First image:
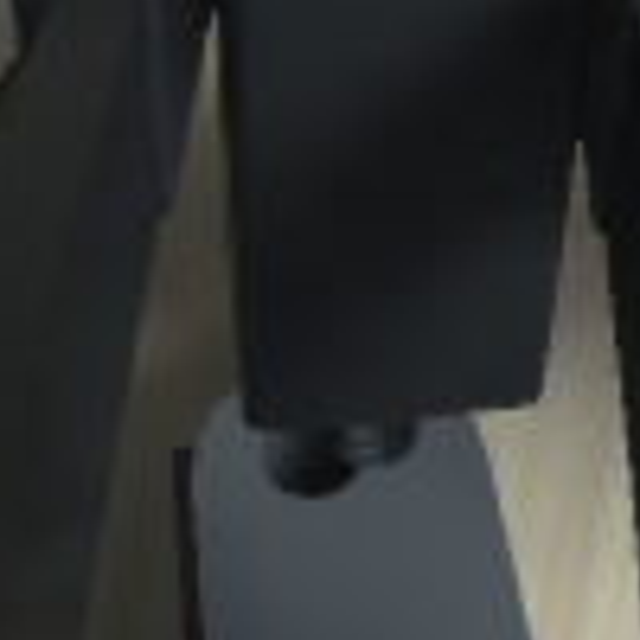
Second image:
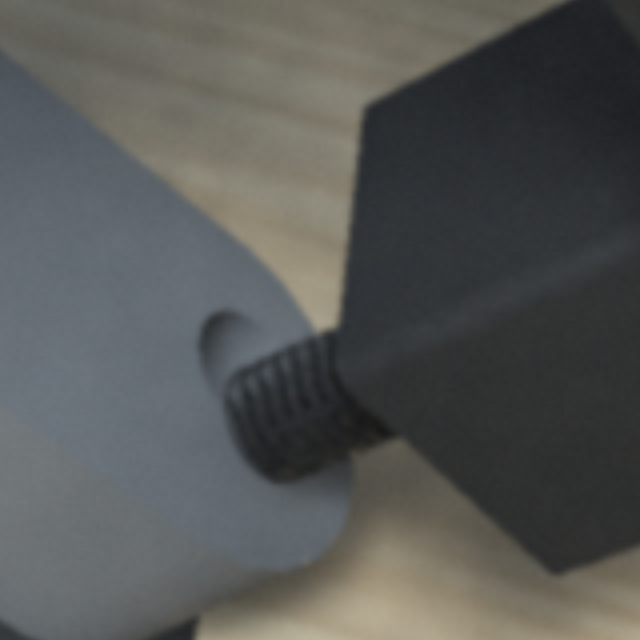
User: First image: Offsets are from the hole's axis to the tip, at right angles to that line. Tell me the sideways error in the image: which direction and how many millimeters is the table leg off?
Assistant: Right, 4.9 mm
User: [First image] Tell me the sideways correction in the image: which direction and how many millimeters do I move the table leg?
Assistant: Left, 4.9 mm
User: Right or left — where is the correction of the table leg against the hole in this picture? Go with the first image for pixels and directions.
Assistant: Left
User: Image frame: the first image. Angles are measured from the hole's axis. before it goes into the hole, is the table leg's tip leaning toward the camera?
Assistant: yes
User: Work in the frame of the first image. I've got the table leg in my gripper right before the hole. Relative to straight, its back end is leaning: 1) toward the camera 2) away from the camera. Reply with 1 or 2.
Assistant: 2
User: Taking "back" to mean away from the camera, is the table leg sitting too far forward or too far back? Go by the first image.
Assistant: too far back
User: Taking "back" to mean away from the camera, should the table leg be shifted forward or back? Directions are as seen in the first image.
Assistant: forward
